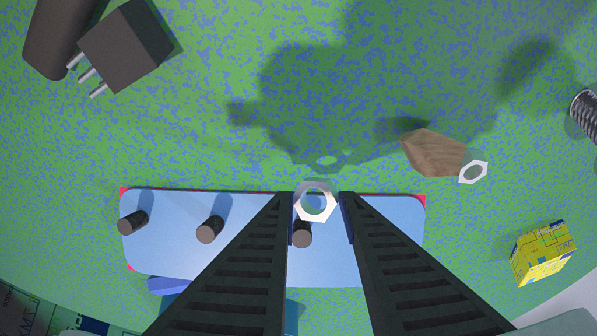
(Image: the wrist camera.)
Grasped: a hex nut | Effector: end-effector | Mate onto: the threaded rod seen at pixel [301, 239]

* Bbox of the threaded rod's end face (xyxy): [291, 229, 312, 248]
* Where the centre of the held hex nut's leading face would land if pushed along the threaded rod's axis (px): (317,192)

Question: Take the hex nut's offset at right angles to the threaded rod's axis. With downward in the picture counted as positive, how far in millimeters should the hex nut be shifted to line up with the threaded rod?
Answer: +21.7 mm

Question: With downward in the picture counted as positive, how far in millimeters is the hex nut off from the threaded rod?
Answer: -21.7 mm
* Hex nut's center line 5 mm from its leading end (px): (315,199)
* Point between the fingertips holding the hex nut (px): (315,196)
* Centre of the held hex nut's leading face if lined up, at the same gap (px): (302,246)
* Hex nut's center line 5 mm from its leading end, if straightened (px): (319,198)

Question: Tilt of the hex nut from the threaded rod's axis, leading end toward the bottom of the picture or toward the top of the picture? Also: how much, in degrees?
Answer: Up, 4 degrees
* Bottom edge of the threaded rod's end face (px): (301,248)
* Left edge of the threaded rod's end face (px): (291,239)
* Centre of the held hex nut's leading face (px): (318,196)

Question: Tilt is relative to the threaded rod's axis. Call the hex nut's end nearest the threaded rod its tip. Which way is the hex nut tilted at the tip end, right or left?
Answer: Right

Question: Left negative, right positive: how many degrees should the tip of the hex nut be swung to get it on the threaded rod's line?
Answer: -18°
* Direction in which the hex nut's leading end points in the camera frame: [0.30, -0.15, 0.94]
